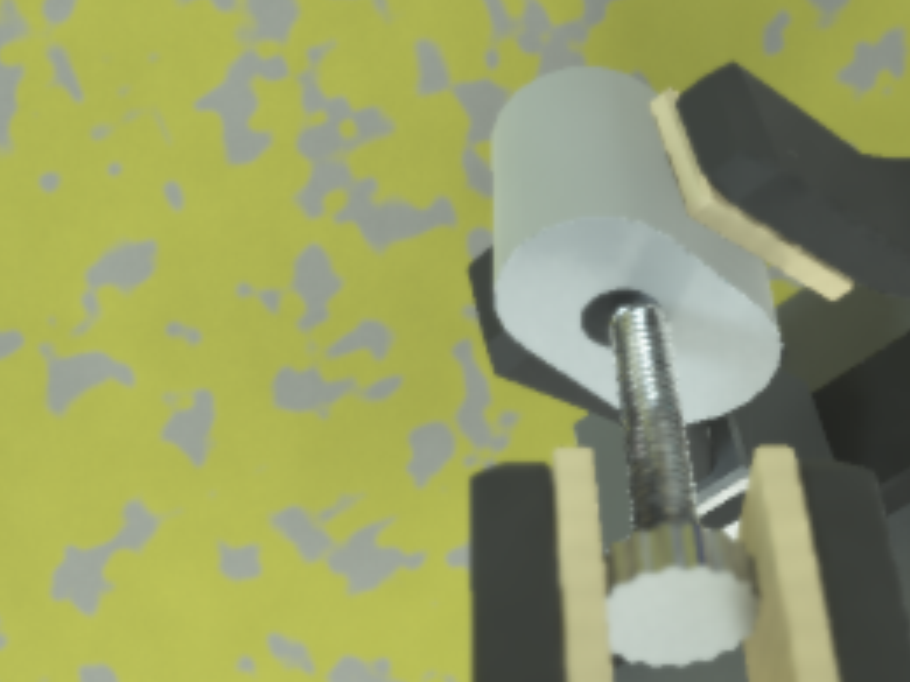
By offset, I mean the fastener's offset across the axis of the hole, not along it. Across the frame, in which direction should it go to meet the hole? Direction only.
left
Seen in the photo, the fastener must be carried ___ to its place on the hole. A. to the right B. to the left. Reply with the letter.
B
